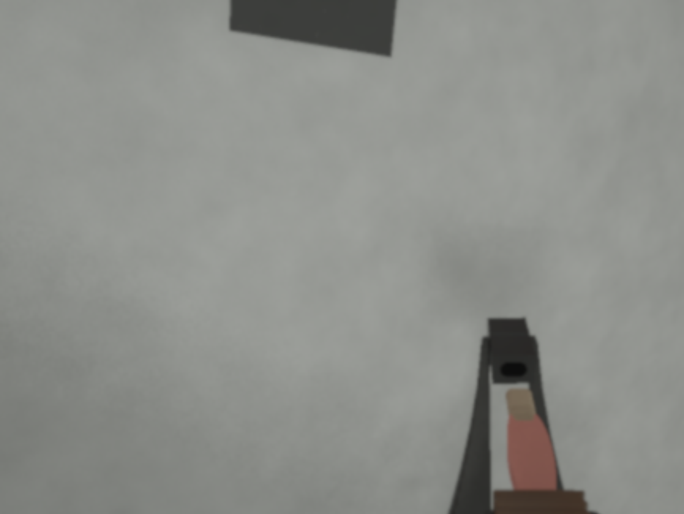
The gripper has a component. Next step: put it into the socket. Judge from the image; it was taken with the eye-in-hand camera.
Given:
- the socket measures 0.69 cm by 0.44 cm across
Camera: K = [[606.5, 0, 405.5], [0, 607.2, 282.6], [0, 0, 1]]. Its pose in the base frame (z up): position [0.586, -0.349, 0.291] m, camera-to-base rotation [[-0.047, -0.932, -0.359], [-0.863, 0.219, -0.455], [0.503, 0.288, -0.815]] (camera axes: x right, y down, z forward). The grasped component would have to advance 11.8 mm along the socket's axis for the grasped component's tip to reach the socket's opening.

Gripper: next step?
It's lined up and straight, so push it straight in.

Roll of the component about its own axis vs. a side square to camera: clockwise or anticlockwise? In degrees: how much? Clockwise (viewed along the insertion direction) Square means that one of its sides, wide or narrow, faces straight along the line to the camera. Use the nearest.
clockwise, 9.9°

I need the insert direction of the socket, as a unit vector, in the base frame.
[0.00, -0.57, -0.82]

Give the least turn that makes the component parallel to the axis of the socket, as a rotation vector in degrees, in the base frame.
[0, 0, 0]

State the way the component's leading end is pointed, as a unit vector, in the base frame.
[0.00, -0.57, -0.82]
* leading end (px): [518, 394]
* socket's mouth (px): [513, 369]
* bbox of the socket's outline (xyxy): [500, 361, 527, 377]
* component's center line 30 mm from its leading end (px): [533, 478]
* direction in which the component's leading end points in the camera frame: [0.07, -0.36, 0.93]
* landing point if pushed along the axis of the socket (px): [513, 369]
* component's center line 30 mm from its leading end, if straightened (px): [533, 478]
